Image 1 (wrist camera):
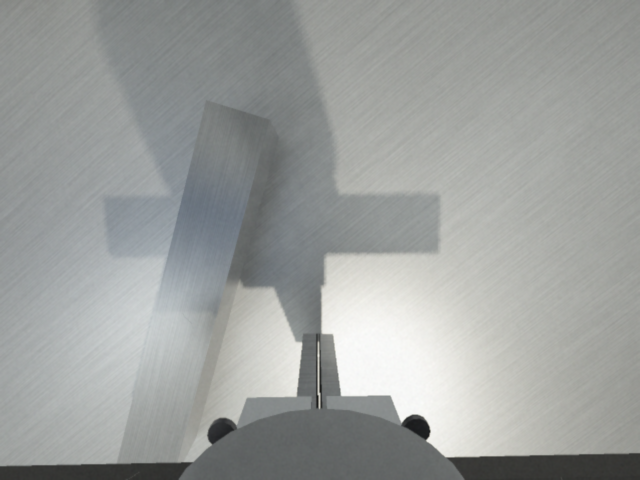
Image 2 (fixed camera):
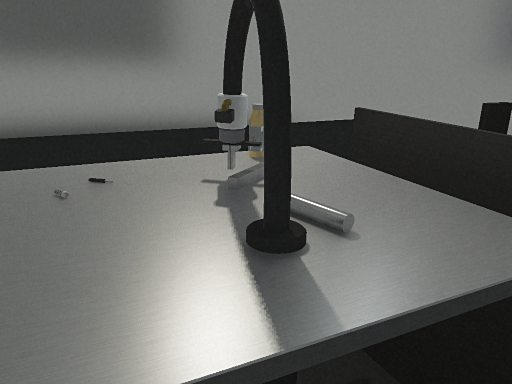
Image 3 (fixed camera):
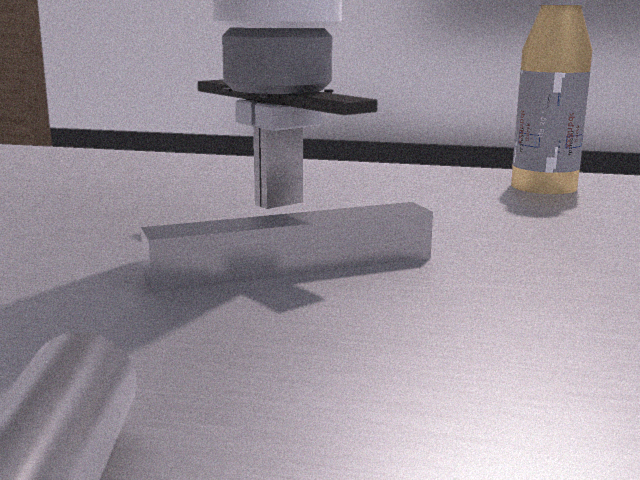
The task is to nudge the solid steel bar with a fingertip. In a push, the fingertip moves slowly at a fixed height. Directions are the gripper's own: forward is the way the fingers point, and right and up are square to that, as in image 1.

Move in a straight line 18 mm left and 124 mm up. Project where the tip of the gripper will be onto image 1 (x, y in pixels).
(259, 16)

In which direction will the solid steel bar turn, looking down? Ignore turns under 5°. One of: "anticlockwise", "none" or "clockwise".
none
